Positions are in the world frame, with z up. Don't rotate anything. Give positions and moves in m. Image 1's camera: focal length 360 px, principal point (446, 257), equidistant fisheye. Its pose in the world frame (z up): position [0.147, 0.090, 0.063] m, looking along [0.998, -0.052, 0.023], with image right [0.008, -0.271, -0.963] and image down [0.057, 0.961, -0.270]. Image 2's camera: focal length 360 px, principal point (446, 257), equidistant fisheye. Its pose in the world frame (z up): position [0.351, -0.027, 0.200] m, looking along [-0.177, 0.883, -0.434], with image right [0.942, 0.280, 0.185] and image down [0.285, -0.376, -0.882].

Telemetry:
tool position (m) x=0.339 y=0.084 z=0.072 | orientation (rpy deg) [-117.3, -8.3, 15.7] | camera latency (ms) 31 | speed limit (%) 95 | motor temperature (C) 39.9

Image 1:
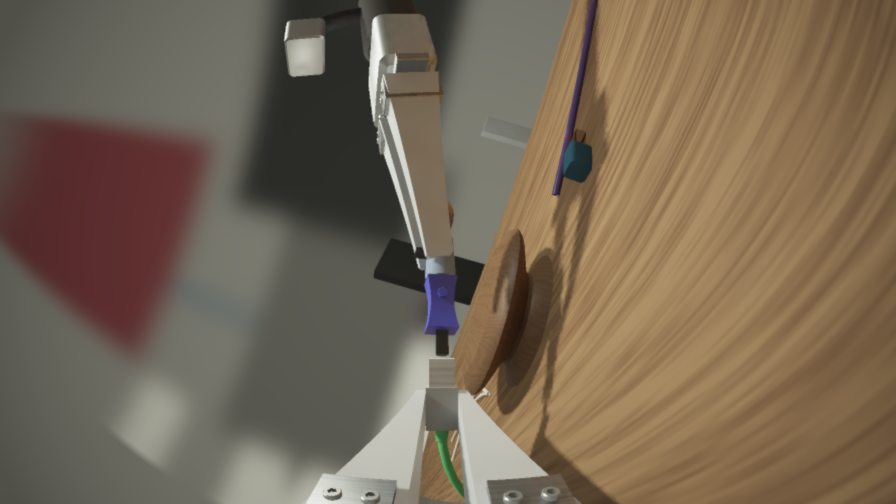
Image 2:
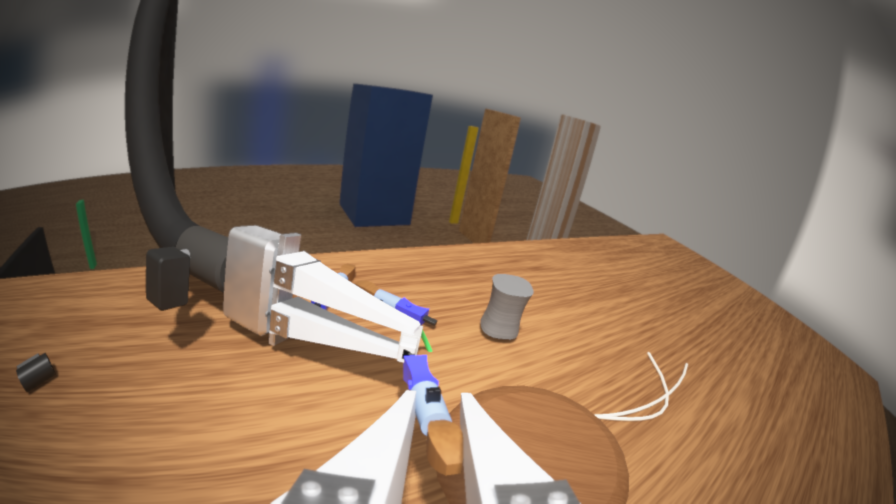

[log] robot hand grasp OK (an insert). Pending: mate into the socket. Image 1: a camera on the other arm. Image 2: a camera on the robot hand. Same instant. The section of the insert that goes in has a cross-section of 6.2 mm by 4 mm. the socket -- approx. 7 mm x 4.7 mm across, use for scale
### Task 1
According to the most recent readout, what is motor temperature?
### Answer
39.9 C
